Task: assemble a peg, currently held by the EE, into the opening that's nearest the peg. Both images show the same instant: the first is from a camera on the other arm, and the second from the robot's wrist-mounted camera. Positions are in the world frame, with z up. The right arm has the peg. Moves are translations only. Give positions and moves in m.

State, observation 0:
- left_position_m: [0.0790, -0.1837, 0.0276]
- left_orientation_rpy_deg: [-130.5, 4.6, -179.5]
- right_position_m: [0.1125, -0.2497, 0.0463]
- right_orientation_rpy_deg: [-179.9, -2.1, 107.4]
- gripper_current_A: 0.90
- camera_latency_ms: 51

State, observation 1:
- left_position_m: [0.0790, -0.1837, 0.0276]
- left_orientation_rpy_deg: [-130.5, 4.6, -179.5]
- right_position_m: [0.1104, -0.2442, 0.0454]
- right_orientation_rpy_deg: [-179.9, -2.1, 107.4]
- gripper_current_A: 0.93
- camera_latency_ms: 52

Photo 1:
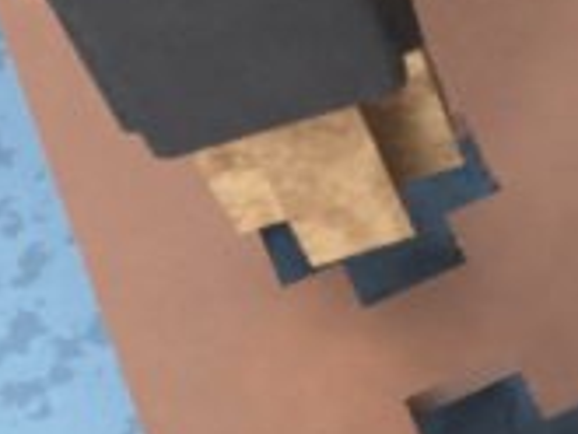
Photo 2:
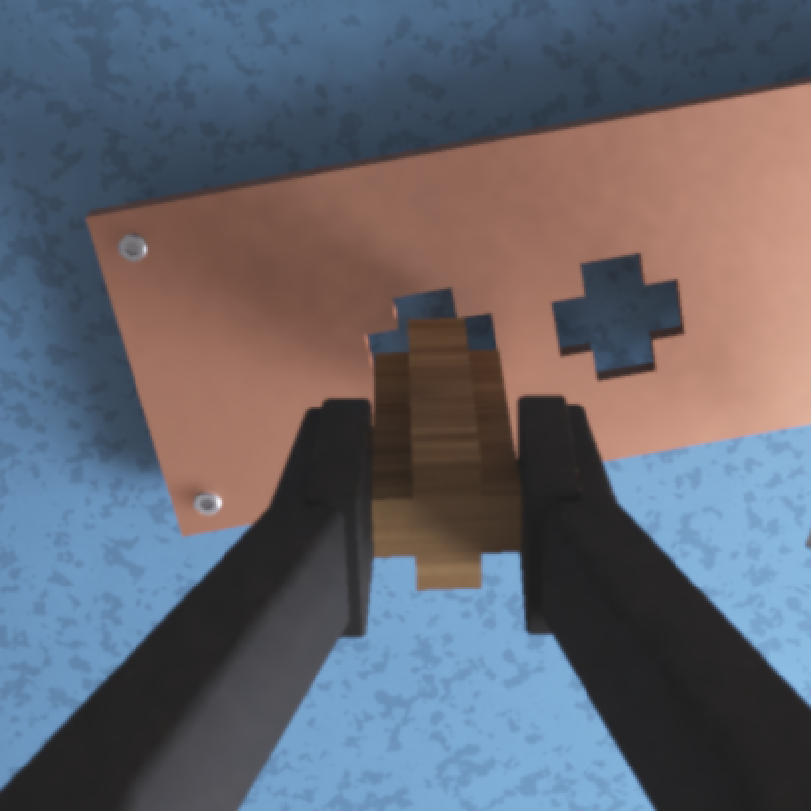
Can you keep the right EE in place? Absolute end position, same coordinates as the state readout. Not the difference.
[0.1104, -0.2442, 0.0454]
